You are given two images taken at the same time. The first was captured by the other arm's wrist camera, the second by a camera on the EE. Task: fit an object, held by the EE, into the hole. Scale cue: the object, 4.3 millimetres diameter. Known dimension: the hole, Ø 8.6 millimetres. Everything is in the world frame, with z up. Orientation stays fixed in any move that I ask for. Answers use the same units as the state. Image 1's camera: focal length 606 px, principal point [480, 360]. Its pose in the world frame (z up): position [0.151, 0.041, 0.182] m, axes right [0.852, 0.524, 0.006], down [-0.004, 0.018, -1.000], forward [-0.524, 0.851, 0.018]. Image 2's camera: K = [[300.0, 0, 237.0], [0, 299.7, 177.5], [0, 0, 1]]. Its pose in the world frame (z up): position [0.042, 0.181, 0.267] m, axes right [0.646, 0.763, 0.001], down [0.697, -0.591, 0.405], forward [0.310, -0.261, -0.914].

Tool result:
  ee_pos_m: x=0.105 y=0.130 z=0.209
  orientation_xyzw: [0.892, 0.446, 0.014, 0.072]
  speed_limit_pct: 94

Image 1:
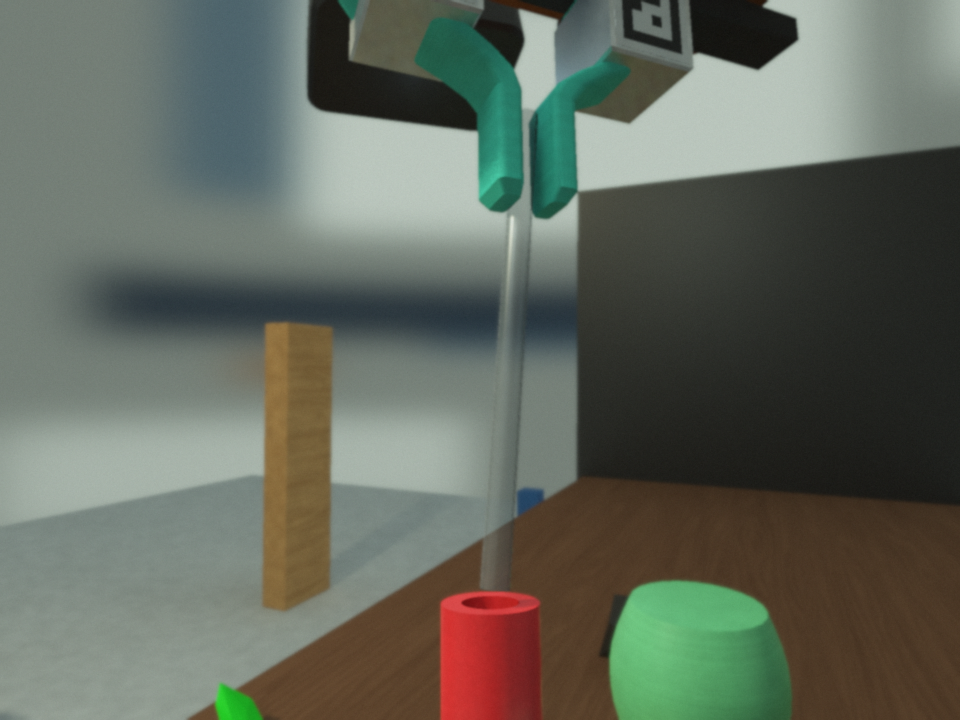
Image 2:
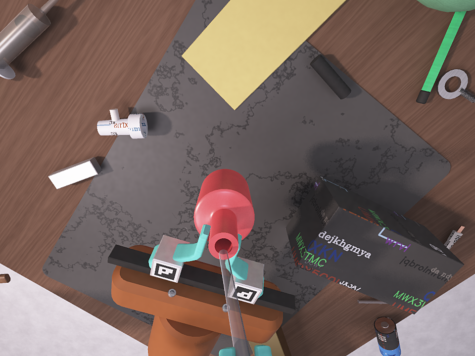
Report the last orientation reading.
[0.892, 0.446, 0.014, 0.072]

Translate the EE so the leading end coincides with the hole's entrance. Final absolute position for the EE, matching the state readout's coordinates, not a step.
x=0.103 y=0.131 z=0.206
